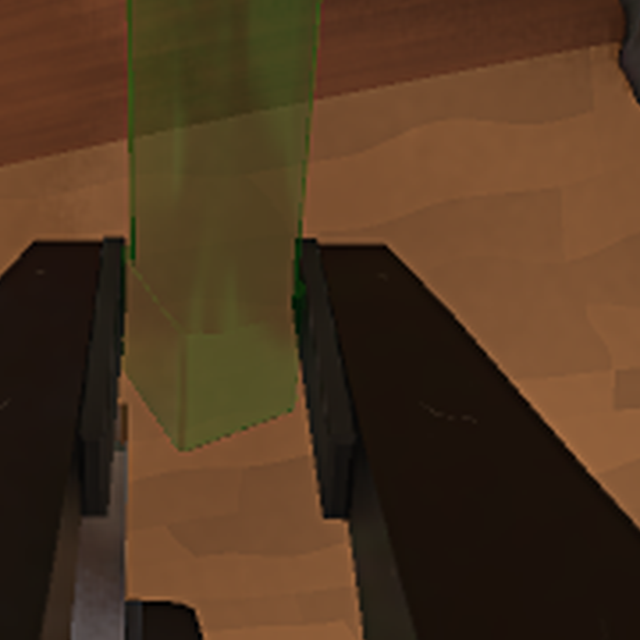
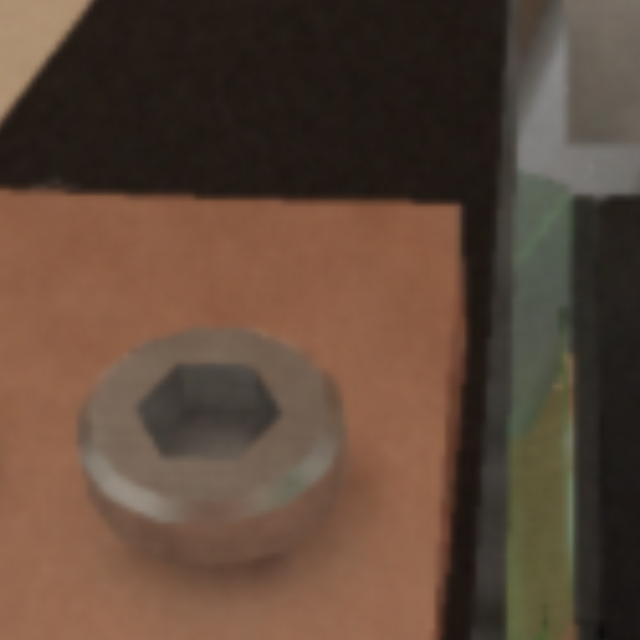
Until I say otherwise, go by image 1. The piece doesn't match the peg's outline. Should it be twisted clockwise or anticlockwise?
clockwise
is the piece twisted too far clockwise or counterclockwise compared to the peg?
counterclockwise
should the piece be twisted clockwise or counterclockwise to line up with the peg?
clockwise
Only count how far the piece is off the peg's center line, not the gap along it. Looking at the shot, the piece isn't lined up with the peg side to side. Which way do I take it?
Left
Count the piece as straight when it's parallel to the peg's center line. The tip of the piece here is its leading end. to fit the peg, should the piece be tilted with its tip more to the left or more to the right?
left
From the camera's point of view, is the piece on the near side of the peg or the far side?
The near side.
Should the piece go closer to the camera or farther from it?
Farther
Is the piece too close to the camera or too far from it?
Too close
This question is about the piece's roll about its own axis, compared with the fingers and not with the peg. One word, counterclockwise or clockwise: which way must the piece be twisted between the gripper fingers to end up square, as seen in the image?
clockwise
